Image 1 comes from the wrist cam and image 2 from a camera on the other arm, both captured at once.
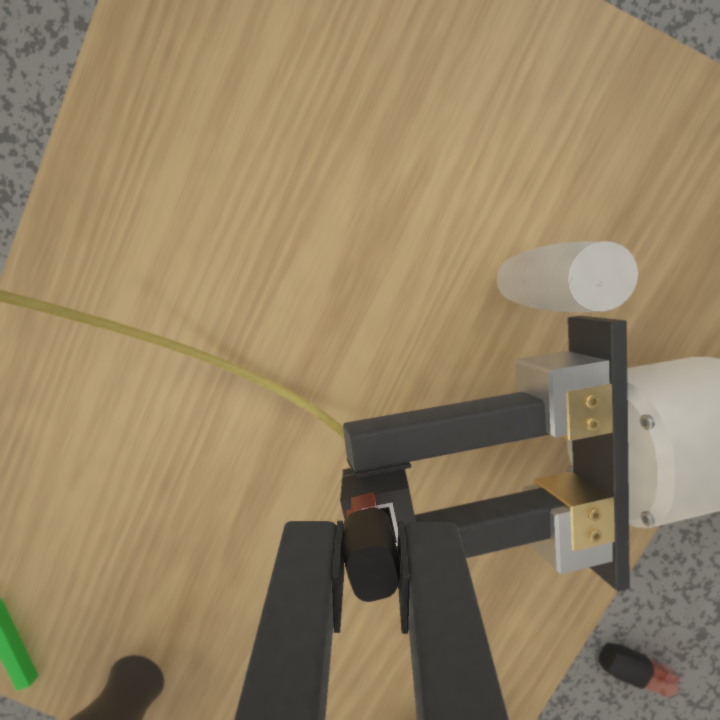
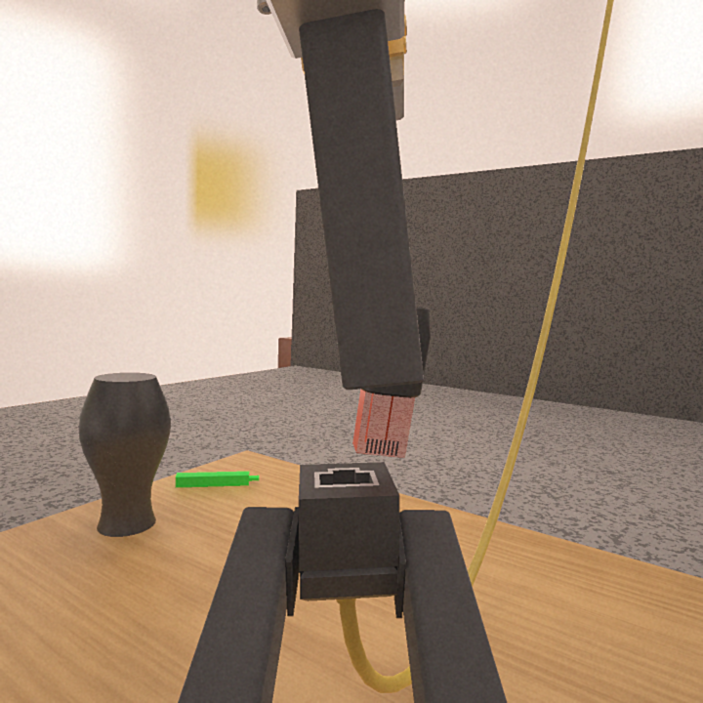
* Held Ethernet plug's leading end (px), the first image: [367, 513]
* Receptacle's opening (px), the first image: [381, 526]
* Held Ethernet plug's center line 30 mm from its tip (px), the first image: [371, 563]
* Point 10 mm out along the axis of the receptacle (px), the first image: [383, 545]
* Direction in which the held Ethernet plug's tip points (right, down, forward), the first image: [-0.01, -0.06, 1.00]
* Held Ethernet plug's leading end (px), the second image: [378, 451]
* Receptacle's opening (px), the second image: [345, 478]
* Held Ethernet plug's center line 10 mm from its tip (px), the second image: [384, 410]
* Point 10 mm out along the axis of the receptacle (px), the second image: [345, 436]
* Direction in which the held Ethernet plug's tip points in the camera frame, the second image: [-0.14, 0.98, 0.16]
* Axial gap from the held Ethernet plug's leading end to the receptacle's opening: 5.4 mm
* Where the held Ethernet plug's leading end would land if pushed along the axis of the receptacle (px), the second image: [378, 473]
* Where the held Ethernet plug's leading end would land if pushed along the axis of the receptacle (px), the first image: [366, 504]
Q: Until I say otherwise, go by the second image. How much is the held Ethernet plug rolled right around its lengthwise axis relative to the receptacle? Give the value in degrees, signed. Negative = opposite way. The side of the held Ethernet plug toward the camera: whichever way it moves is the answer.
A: 2
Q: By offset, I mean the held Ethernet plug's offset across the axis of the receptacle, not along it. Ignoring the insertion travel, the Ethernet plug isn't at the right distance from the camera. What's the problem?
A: It's too far from the camera.
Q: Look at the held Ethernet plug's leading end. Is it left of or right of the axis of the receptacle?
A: Right
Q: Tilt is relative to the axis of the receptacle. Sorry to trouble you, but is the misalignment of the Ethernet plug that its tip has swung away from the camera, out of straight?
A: Yes
